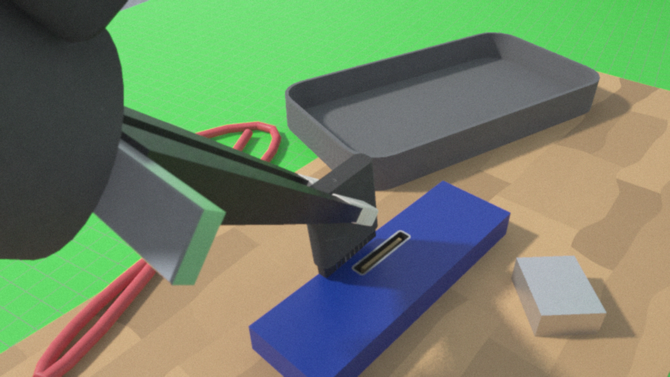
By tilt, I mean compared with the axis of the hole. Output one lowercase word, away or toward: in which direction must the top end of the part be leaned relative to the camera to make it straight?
away
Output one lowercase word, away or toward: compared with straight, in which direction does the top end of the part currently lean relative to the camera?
toward
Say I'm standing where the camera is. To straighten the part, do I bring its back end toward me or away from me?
Away
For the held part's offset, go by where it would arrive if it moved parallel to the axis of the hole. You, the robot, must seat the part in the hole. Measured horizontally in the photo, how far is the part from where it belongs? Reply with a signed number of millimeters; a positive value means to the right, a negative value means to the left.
-15 mm
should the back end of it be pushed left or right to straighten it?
right
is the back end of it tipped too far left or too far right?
left
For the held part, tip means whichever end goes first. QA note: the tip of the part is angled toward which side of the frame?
Right
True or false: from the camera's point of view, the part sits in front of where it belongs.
True
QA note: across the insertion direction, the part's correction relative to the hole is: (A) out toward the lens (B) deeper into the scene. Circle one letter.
B
